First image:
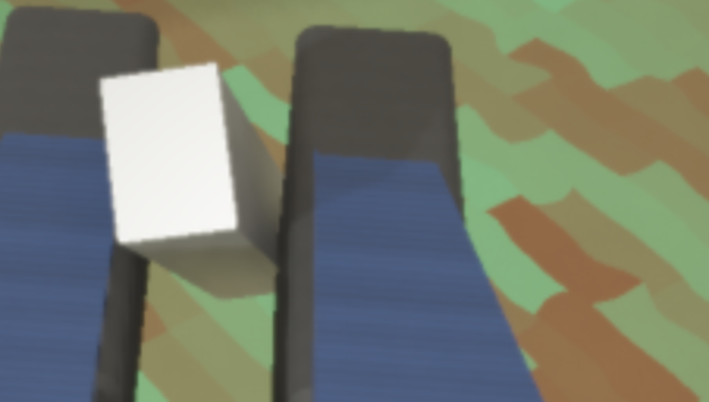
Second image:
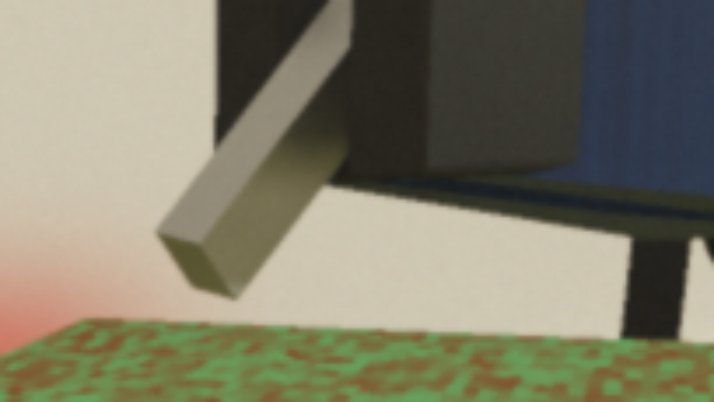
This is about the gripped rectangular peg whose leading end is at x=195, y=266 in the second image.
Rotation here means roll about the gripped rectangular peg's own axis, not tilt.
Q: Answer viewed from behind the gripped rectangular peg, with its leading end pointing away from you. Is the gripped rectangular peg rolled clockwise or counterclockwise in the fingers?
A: Counterclockwise
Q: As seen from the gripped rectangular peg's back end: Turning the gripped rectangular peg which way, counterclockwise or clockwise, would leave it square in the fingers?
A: Clockwise
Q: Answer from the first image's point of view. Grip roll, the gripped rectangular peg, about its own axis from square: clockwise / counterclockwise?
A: Counterclockwise
